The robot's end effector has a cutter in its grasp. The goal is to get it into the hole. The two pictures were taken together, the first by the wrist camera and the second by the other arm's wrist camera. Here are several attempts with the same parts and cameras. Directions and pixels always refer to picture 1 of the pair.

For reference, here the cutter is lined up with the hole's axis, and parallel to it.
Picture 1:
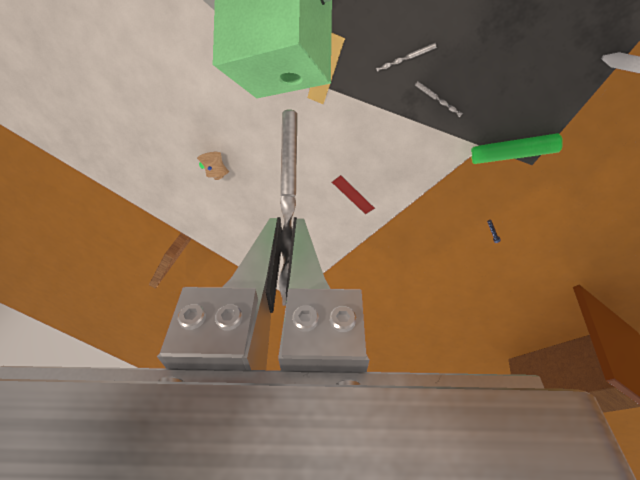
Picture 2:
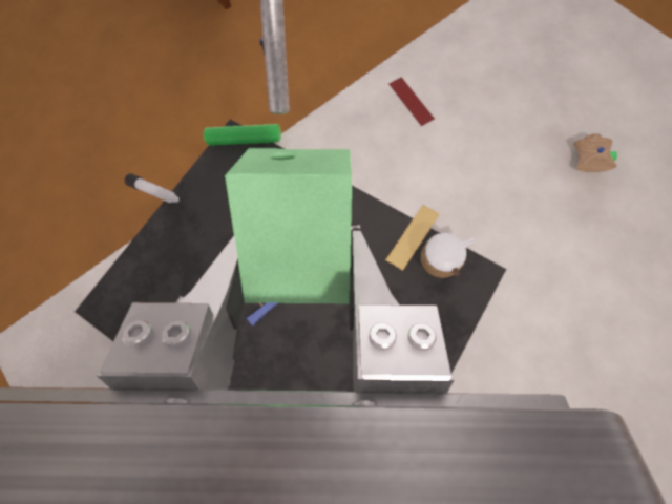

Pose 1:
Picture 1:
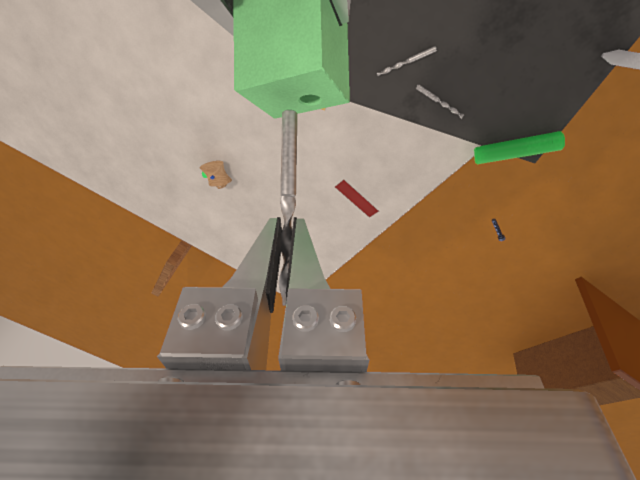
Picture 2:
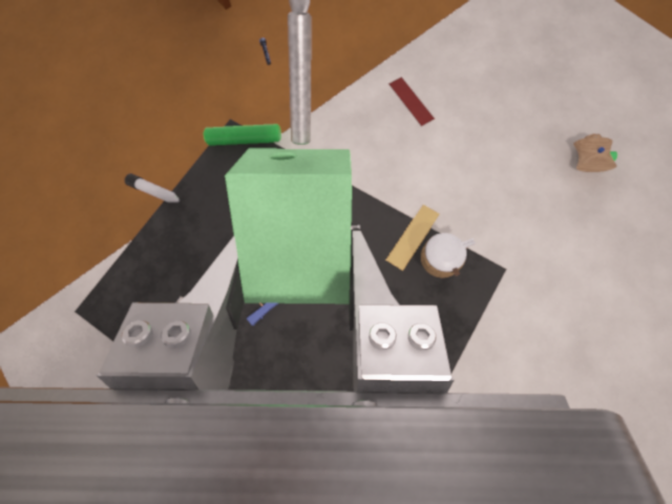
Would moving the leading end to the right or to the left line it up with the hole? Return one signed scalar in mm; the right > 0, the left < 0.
6.8
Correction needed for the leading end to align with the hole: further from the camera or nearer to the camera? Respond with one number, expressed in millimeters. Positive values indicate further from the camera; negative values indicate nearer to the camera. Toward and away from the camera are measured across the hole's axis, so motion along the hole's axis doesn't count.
1.0
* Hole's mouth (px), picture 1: [310, 100]
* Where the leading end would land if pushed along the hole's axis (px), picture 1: [289, 98]
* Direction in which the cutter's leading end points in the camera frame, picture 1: [0.01, -1.00, 0.07]

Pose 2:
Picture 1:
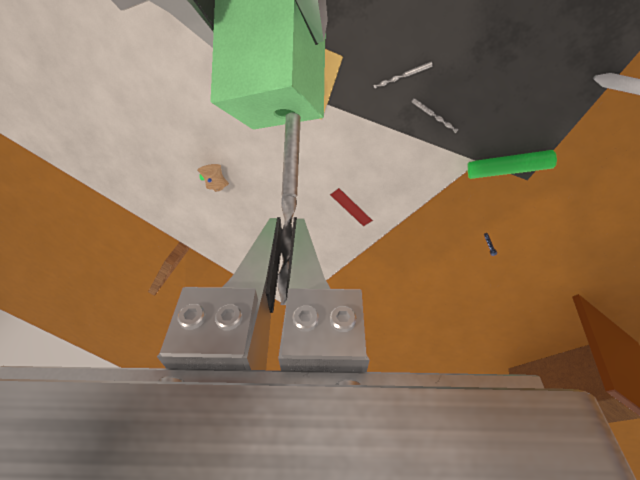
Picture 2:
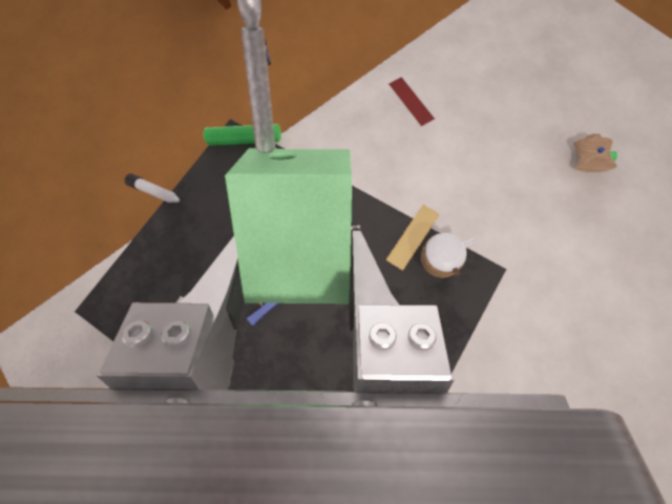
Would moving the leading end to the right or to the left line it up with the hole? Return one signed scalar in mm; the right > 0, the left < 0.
-2.8
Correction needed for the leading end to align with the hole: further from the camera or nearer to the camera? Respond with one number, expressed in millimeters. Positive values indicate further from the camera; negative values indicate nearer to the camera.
3.3
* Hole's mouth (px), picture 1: [284, 114]
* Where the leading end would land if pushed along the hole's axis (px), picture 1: [293, 110]
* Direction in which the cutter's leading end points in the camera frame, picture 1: [0.03, -0.99, 0.14]

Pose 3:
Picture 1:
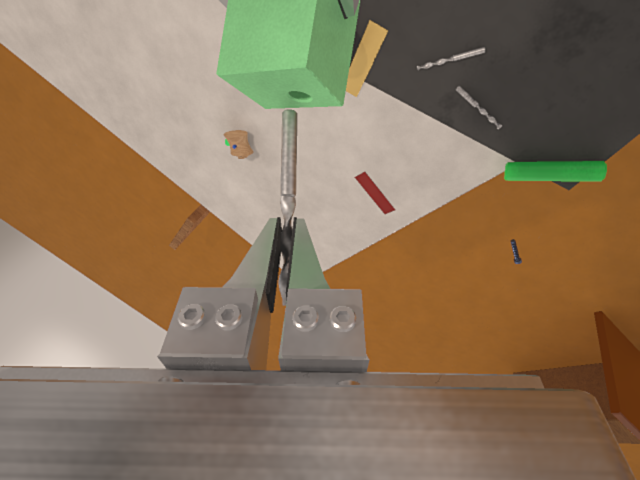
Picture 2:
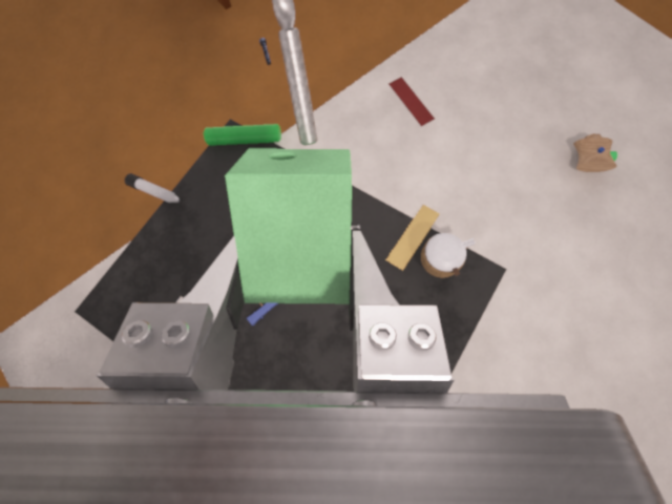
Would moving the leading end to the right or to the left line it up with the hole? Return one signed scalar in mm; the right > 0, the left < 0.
2.2
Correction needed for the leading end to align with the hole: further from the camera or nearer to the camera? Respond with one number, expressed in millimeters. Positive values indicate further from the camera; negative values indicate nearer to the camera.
-9.0
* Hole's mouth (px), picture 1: [299, 97]
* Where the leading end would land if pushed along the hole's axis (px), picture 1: [290, 106]
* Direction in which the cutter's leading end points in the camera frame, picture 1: [0.01, -1.00, 0.07]

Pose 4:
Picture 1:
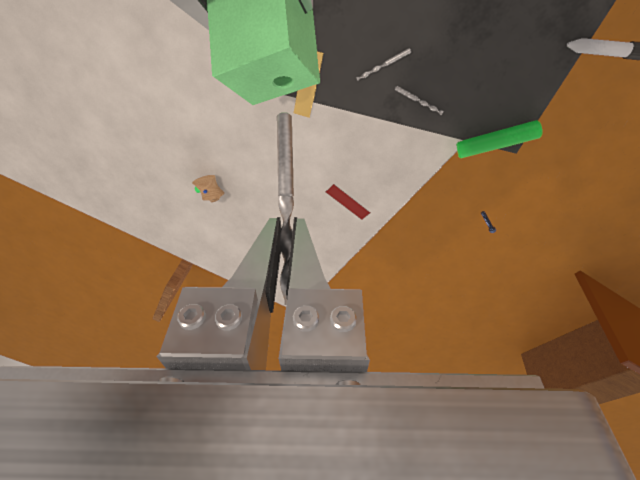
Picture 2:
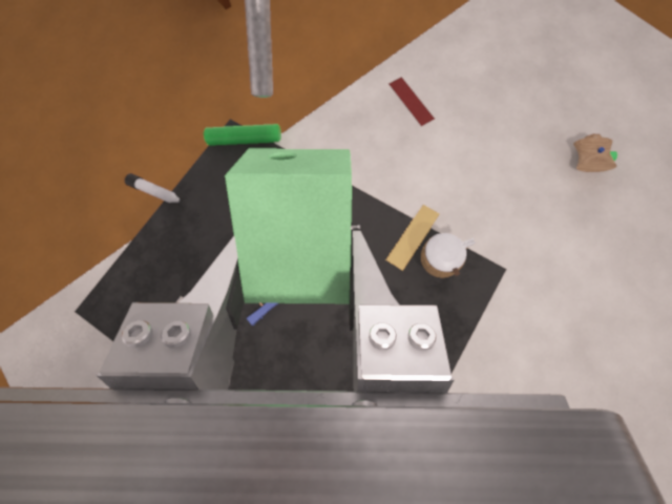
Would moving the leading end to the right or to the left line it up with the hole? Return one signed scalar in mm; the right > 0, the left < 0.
0.7
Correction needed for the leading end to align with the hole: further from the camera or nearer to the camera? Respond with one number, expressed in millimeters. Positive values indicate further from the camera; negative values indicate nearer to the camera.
7.2
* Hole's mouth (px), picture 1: [283, 82]
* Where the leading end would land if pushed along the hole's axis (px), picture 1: [280, 70]
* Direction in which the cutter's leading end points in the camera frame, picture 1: [-0.03, -0.99, 0.13]

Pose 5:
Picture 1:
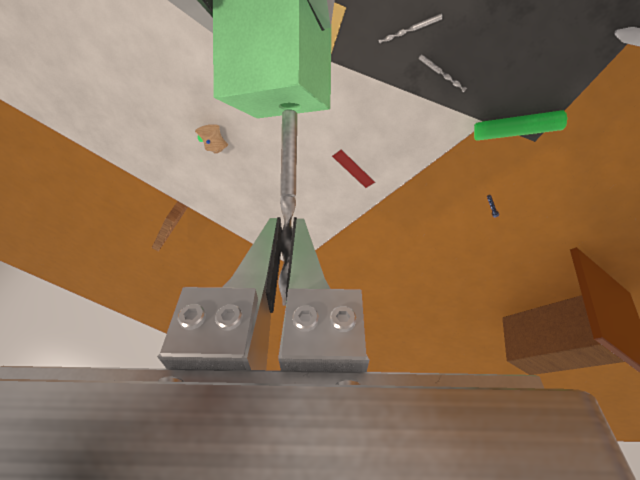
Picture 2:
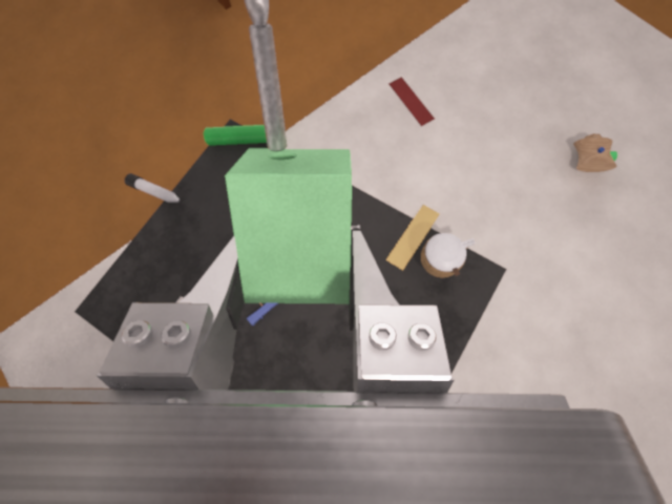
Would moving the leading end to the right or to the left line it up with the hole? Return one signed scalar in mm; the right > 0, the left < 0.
0.2
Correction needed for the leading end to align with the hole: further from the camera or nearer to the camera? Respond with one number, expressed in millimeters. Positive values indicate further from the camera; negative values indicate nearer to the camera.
2.1
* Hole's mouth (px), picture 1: [290, 106]
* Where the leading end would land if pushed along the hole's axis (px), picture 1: [289, 104]
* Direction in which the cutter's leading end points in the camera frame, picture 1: [0.01, -1.00, 0.07]
